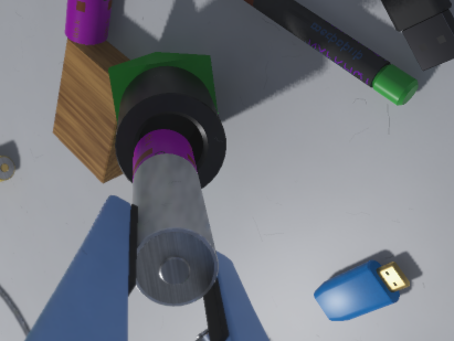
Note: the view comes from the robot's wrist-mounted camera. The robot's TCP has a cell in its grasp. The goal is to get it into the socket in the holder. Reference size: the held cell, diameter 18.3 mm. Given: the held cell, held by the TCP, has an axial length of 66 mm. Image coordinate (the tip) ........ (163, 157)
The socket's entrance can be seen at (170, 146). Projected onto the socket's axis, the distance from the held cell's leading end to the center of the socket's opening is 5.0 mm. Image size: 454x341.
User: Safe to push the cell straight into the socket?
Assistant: Not yet. Shift the cell 3 mm right and 1 mm closer to the camera. Then push it straight in.
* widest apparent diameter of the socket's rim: 66 px
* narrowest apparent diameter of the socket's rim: 62 px
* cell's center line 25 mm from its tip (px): (166, 190)
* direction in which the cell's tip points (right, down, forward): [0.00, -0.24, 0.97]
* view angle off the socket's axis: 20°
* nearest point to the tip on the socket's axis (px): (171, 152)
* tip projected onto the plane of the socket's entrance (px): (162, 151)
